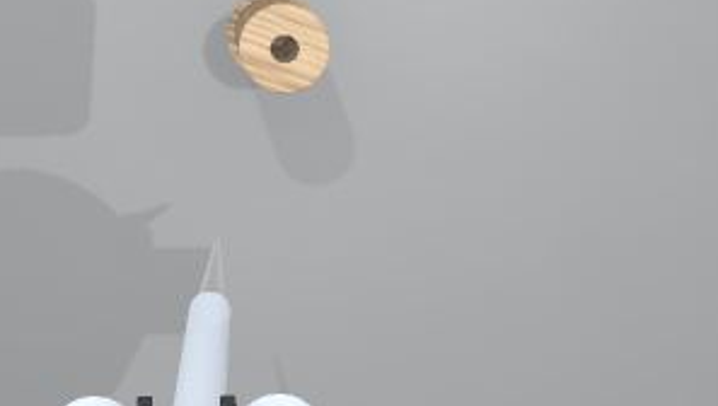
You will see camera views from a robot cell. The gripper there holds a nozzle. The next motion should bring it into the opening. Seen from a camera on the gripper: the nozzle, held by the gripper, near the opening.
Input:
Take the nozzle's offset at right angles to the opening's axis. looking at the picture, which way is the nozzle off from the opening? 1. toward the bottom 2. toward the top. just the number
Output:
1

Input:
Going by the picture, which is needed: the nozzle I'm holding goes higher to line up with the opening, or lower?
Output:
higher

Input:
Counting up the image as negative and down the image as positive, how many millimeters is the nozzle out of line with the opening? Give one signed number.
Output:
+38.3 mm

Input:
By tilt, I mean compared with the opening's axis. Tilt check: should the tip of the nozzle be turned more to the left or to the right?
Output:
left

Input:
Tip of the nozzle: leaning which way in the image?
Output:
Right

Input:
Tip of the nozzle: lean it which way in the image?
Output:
Left

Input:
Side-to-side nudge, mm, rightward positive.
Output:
14.5 mm

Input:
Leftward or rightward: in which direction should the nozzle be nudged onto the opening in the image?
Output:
Rightward
